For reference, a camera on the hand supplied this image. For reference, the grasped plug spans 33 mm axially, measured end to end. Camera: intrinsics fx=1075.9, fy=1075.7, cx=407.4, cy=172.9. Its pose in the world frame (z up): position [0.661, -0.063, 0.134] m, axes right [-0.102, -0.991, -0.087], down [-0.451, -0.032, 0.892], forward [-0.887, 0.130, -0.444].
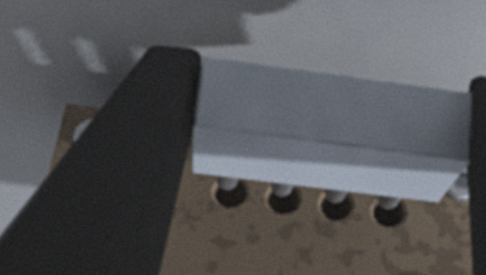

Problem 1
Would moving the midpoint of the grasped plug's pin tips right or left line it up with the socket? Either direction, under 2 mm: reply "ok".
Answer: ok

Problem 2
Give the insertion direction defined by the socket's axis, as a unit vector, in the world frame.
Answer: [-0.98, 0.21, 0.00]

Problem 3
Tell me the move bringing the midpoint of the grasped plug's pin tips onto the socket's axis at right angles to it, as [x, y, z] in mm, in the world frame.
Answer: [-0.1, -0.4, 0.4]

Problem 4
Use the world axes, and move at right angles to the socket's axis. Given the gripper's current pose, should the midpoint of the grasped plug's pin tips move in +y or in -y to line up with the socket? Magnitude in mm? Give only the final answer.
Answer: -y, 0.4 mm

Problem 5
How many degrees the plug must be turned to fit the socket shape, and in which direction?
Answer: 2° clockwise

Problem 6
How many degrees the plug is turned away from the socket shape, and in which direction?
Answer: 2° counterclockwise

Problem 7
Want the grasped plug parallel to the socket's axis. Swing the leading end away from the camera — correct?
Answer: no

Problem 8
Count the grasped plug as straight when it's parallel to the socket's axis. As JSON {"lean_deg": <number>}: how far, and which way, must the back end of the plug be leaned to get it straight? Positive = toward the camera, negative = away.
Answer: {"lean_deg": -8}

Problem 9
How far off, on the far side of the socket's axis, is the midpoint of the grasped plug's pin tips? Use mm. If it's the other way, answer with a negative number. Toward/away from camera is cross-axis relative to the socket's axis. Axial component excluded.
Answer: 0.4

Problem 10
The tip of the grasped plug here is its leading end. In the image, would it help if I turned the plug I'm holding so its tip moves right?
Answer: Yes

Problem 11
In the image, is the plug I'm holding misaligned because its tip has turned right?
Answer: No
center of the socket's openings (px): [309, 201]
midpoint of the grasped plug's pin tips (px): [308, 189]
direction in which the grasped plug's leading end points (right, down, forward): [-0.19, 0.30, 0.93]
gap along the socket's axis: 3.3 mm
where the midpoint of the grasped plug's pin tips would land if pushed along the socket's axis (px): [307, 198]
